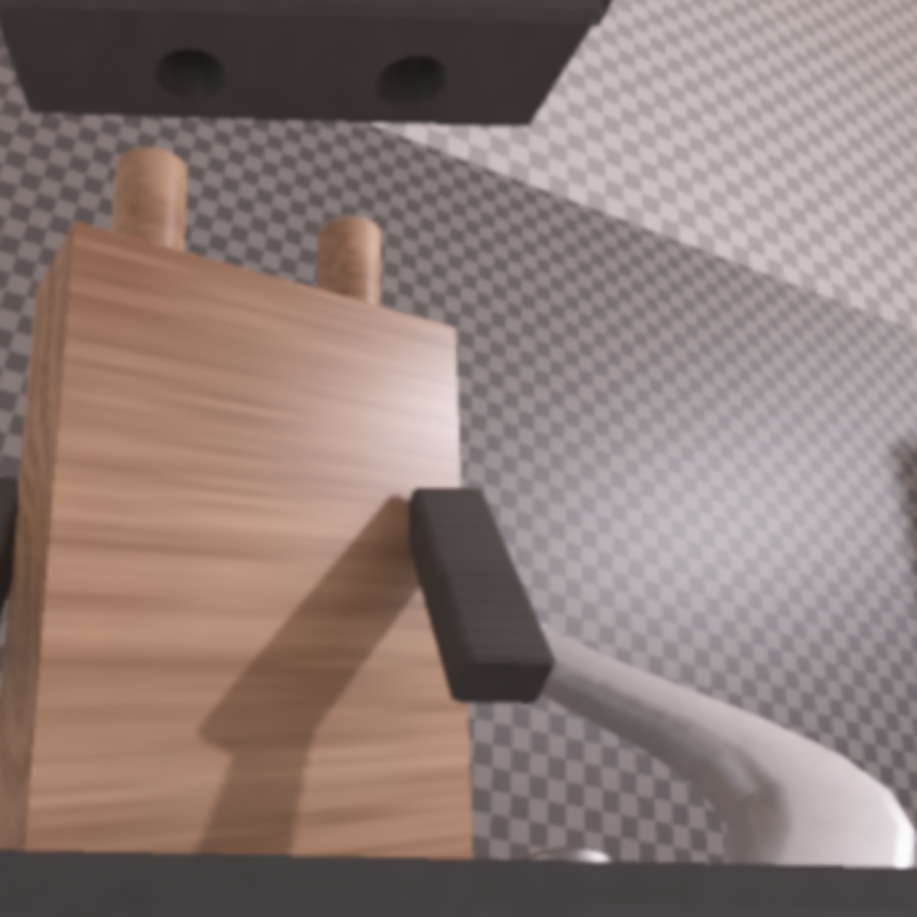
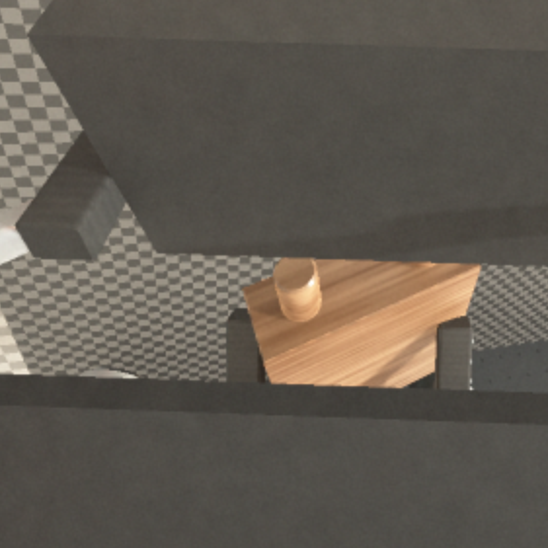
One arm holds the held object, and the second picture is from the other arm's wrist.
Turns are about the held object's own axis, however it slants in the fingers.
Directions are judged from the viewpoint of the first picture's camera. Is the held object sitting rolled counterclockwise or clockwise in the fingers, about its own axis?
clockwise

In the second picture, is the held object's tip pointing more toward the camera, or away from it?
toward
